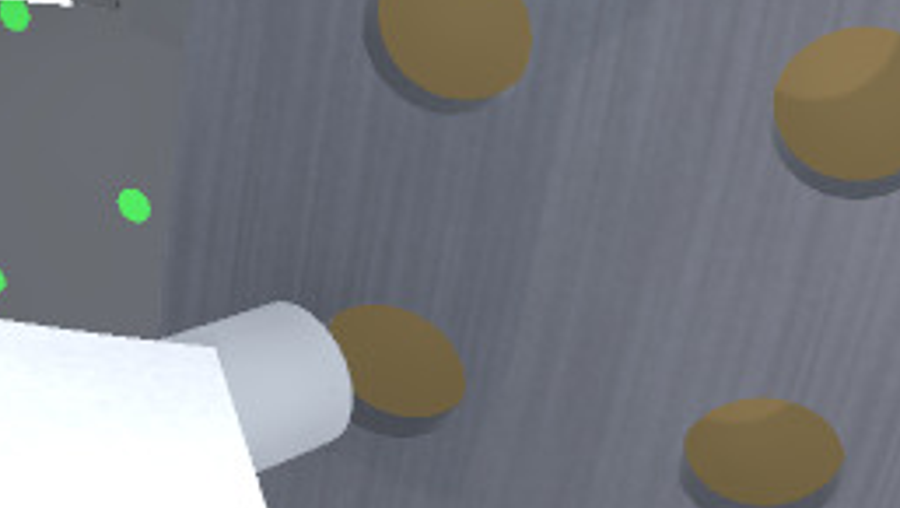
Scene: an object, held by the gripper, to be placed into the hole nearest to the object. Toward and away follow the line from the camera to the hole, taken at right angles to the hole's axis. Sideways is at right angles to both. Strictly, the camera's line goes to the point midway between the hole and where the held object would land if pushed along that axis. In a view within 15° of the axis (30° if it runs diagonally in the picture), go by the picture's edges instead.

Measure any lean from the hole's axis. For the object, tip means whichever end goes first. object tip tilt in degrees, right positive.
23
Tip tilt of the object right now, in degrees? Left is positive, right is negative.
-23°
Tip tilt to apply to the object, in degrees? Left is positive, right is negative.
+23°
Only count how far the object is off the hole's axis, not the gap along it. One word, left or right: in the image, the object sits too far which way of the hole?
left
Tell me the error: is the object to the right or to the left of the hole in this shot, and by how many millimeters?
To the left, 5 millimeters
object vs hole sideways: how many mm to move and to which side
5 mm, right
